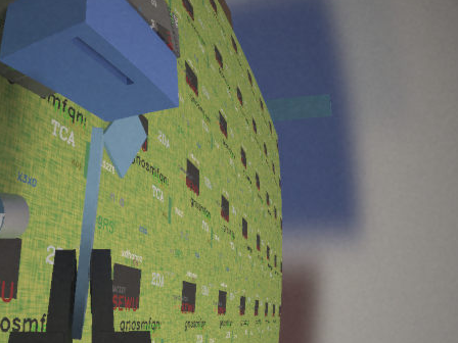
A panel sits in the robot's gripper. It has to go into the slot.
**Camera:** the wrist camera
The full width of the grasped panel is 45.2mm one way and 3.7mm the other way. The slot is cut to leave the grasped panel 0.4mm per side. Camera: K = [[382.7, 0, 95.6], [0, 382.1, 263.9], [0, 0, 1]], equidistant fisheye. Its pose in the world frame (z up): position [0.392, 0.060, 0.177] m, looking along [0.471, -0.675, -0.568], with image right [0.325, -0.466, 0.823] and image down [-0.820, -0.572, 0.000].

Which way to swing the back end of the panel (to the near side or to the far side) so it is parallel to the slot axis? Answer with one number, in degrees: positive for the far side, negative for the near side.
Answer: -13

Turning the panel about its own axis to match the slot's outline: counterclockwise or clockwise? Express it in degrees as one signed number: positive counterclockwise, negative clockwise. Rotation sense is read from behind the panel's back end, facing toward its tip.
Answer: 34

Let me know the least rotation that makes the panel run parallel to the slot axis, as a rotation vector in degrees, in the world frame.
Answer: [-6, 9, -8]

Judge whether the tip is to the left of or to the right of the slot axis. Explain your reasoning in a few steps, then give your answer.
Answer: Tip at [98, 136], slot at [104, 63]
Gap along the axis ≈ 39.1 mm
Pushed straight in, it lands at [101, 55]
Its miss has a component of 3.6 px left
Scale that way ≈ 2.3 px/mm
Offset = 3.6 / 2.3 = 1.6 mm
So: left

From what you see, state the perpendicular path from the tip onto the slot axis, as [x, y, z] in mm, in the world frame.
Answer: [3.3, -5.3, -2.4]

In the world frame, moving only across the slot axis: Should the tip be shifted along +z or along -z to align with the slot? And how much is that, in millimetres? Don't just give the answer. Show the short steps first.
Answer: Move right ≈ 1.6 mm, along [0.30, -0.48, 0.82]
Move to the far side ≈ 6.5 mm, along [0.44, -0.70, -0.57]
z: 1.6 × 0.82 + 6.5 × -0.57 = -2.4 mm
So: -z, 2.4 mm

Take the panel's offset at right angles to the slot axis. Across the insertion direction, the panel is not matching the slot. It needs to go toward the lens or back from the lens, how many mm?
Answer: Back from the lens, 6.5 mm.

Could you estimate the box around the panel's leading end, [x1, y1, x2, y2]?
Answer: [92, 126, 103, 144]

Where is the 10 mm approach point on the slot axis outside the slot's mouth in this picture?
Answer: [104, 81]

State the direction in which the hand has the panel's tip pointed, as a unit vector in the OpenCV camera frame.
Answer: [0.10, -0.98, -0.19]
